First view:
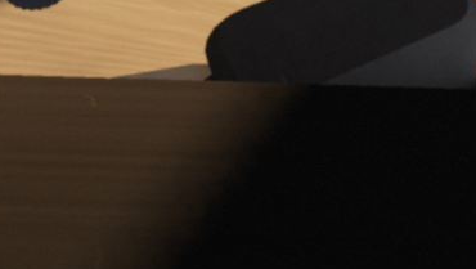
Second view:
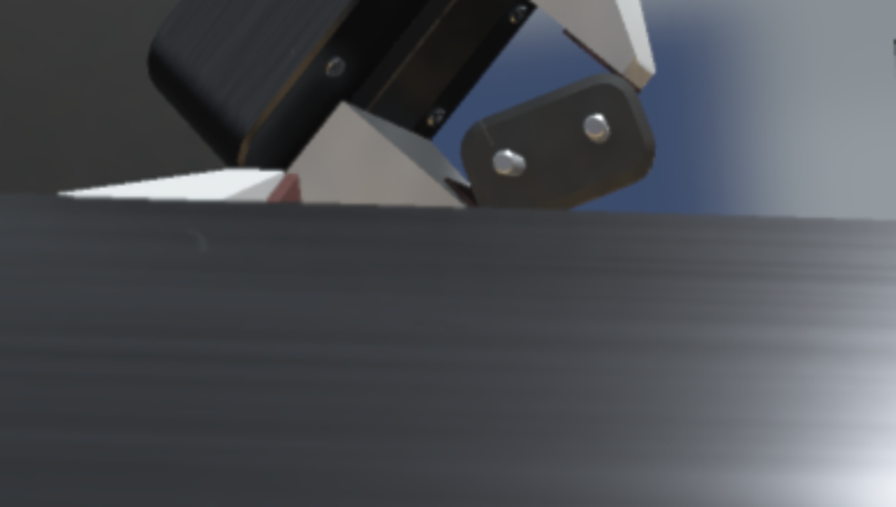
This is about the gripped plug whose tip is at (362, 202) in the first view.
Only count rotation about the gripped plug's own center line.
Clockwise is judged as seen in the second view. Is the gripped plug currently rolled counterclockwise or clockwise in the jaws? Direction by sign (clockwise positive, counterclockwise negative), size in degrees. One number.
+29.2

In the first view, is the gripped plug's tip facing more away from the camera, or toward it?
away

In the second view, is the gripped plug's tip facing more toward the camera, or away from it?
toward
